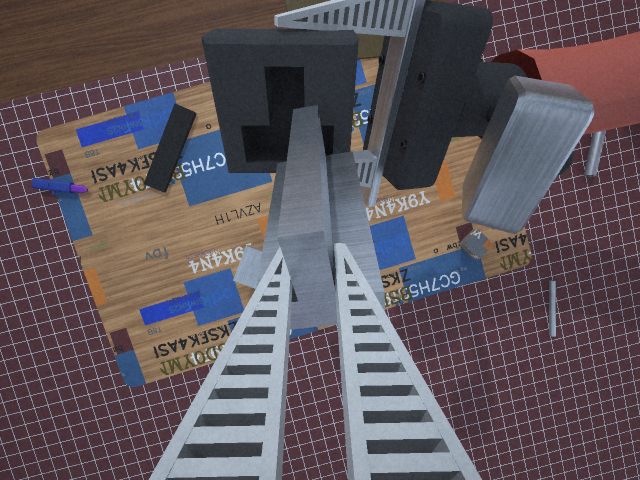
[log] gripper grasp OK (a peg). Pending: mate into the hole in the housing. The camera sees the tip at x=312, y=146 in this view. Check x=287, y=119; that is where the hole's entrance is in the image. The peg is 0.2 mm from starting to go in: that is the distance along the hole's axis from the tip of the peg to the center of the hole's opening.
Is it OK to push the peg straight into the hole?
Not yet. Twist the peg 10° clockwise, as seen from its rear end. Shift the peg 13 mm left and 12 mm toward the camera. Then slide it straight in.
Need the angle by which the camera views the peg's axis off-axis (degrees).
24
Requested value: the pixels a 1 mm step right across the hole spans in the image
2.2
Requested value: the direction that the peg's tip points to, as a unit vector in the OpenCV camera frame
[-0.02, -0.65, 0.76]
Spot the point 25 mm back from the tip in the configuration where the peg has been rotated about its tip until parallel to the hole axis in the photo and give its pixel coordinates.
x=312, y=171
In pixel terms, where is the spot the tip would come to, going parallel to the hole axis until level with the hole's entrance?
x=312, y=146
